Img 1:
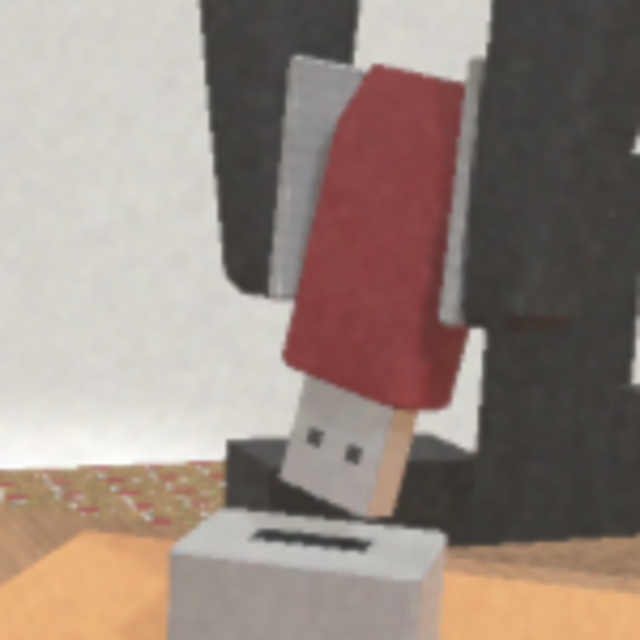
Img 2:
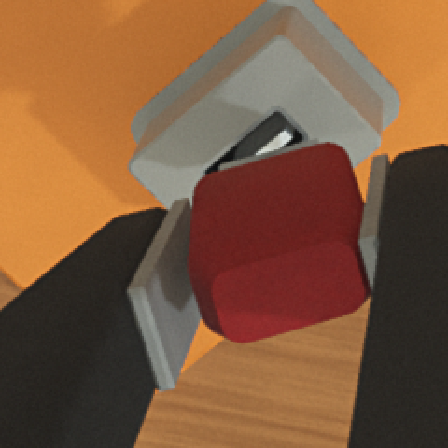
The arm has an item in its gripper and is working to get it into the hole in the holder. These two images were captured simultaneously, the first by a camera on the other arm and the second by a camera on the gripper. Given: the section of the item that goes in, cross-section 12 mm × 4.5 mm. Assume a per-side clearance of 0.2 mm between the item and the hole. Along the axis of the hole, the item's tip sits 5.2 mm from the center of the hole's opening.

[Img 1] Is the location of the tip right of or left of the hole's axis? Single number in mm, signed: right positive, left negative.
+2
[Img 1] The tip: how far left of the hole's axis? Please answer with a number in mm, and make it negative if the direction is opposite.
-2
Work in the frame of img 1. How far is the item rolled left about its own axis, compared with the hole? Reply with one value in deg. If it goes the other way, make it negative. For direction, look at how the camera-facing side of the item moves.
+28
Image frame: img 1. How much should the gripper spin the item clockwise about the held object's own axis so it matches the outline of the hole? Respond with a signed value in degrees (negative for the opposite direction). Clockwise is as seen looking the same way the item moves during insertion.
-28
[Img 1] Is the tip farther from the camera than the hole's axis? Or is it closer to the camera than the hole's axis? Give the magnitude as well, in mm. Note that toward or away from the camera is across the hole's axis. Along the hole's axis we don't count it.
closer, 2 mm
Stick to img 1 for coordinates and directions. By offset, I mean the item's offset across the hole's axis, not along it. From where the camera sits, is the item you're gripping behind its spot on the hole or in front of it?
In front
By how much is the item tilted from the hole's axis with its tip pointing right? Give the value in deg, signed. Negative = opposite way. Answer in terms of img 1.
-11
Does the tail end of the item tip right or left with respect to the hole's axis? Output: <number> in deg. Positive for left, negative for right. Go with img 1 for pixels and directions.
-11
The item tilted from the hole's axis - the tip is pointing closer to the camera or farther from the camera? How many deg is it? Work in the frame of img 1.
farther, 2 degrees
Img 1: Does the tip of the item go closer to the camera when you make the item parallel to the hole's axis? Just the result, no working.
yes
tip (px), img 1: (334, 497)
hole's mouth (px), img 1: (311, 540)
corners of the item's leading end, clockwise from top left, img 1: (278, 478), (306, 476), (392, 516), (365, 519)
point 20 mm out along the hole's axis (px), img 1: (321, 351)
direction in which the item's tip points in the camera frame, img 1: [-0.22, 0.94, 0.26]
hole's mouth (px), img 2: (253, 155)
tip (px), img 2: (273, 168)
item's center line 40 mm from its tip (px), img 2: (287, 282)
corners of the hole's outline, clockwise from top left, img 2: (202, 172), (277, 109), (305, 138), (230, 200)
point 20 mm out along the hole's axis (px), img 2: (232, 225)
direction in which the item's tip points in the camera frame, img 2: [-0.15, -0.20, 0.97]
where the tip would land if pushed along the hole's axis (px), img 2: (278, 151)
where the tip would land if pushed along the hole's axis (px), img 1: (332, 546)
